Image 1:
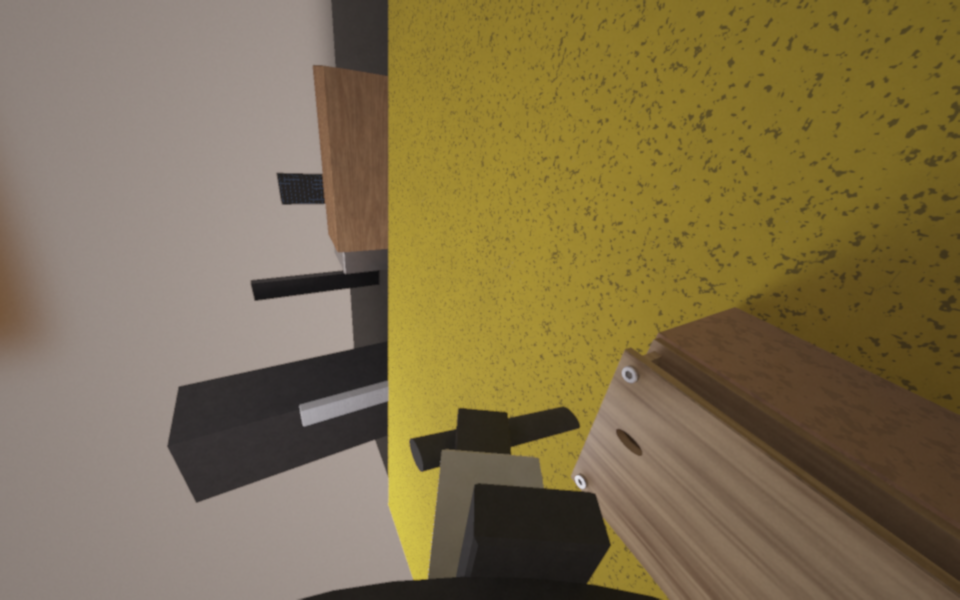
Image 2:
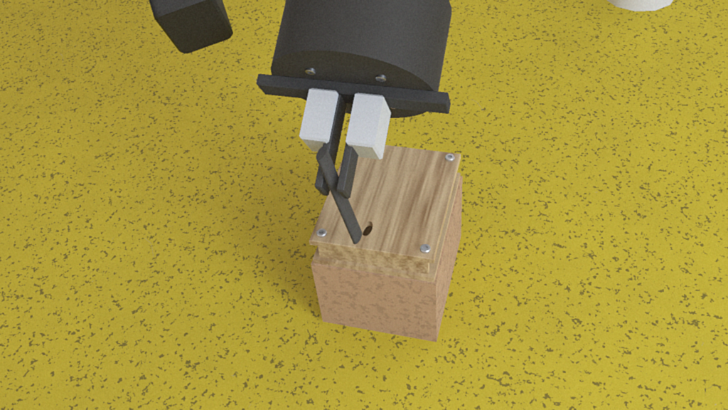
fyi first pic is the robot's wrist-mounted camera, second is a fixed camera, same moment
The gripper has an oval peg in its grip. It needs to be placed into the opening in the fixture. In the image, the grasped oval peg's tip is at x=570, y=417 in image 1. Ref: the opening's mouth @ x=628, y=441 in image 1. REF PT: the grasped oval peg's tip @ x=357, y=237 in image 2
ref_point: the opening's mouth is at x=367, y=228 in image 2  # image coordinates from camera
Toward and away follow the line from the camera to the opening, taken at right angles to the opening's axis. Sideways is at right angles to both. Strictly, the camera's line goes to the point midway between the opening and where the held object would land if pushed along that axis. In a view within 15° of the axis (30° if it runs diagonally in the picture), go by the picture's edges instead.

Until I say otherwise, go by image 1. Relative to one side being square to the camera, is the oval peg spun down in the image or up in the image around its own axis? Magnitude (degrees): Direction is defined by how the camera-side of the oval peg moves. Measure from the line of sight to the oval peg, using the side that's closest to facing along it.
up, 36 deg
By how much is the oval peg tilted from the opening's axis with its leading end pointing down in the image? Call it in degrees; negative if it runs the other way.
6
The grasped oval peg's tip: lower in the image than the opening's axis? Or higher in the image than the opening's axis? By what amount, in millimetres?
higher, 14.7 mm
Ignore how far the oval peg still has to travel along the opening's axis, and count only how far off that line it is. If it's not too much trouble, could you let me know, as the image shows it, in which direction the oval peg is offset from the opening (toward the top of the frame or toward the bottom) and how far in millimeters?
Toward the top of the frame, 14.7 mm
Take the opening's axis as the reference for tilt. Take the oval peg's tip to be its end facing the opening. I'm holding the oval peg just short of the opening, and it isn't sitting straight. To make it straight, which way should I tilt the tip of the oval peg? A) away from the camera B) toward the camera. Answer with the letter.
B
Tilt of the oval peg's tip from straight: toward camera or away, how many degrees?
Away, 10°
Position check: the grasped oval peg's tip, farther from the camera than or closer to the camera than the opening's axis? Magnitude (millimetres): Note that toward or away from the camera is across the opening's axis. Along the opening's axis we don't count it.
farther, 6.8 mm
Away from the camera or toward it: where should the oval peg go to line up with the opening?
Toward it
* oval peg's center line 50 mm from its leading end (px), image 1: x=443, y=448
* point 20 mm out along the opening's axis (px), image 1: x=586, y=465
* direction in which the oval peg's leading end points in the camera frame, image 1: [0.82, 0.03, 0.57]
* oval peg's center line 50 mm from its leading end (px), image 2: x=326, y=165
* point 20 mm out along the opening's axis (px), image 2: x=364, y=202
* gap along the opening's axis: 11.4 mm
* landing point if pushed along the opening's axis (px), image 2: x=359, y=251
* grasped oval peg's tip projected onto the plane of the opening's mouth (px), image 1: x=592, y=407
